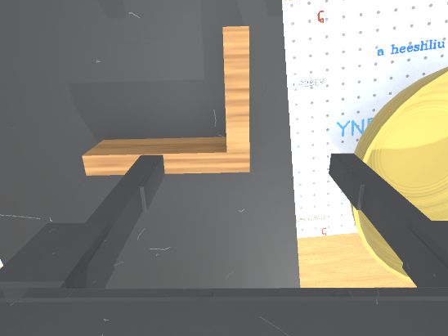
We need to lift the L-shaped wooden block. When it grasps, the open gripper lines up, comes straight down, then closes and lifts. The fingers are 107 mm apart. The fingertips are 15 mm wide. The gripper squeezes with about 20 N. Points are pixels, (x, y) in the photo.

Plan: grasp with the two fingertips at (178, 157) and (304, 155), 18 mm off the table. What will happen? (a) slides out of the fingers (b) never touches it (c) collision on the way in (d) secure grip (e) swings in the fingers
c
